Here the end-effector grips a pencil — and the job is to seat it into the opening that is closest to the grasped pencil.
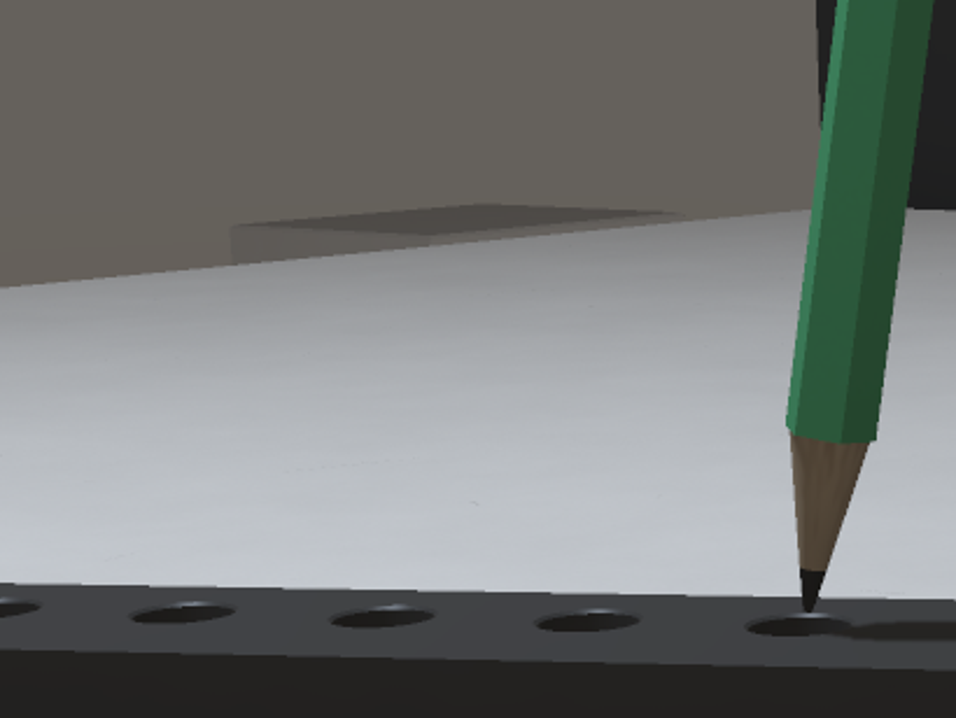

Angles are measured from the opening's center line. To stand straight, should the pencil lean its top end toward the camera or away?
away

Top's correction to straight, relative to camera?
3° away from the camera.

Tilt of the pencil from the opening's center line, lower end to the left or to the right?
left

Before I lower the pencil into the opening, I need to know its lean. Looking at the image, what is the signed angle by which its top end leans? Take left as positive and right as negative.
-9°

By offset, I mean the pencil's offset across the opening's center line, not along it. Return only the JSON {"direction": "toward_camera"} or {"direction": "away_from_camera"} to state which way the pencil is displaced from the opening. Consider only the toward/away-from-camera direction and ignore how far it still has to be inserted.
{"direction": "toward_camera"}

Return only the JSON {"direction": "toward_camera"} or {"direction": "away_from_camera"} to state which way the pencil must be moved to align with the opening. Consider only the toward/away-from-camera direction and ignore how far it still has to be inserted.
{"direction": "away_from_camera"}
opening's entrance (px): (799, 624)
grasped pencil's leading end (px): (807, 611)
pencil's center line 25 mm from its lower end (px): (838, 372)
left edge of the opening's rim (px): (747, 626)
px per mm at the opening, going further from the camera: 2.0
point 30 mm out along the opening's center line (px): (788, 336)
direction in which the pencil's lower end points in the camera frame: [-0.14, 0.96, 0.24]
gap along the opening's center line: 2.2 mm
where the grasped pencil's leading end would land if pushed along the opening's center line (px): (808, 632)
